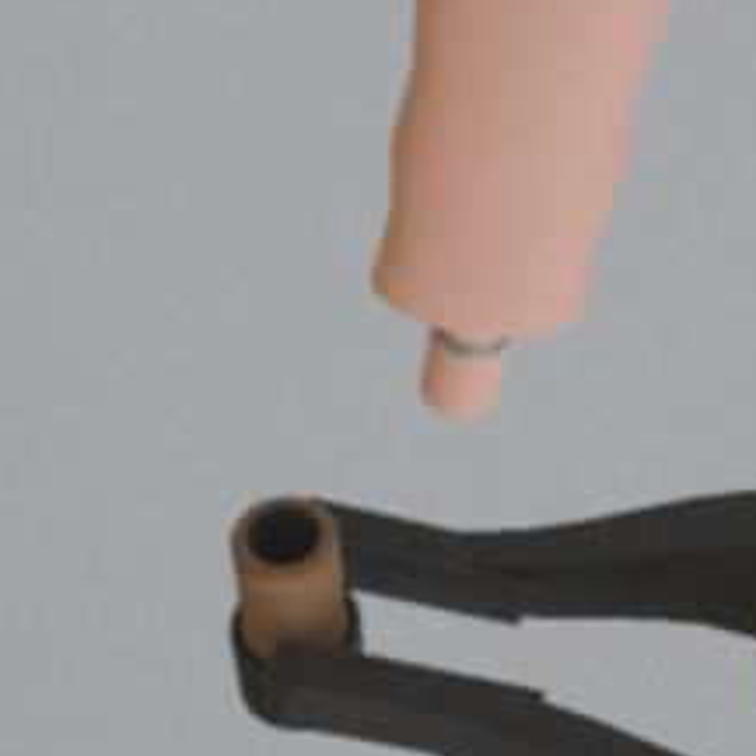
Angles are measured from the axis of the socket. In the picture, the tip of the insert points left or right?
left
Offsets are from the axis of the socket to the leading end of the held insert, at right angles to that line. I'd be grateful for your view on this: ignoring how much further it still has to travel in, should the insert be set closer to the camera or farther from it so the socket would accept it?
farther
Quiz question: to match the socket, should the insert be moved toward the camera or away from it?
Away from it
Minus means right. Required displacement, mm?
16.6 mm
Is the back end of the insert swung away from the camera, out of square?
No
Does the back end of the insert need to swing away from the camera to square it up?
Yes
